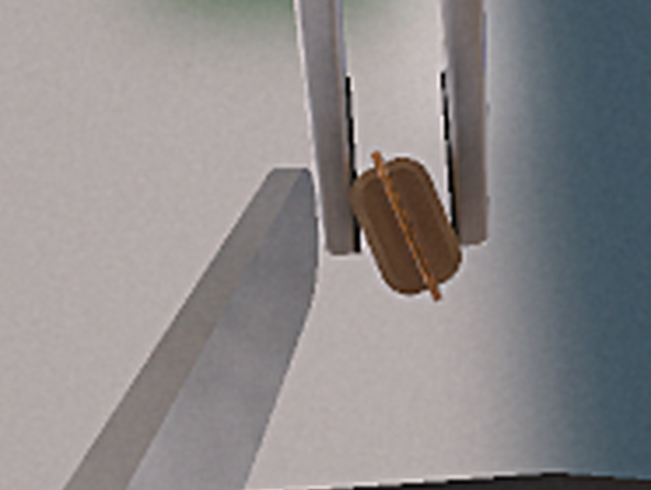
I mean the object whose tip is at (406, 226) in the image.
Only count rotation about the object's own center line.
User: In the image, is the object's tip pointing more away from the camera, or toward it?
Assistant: toward
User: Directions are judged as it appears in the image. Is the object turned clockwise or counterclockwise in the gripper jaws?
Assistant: counterclockwise
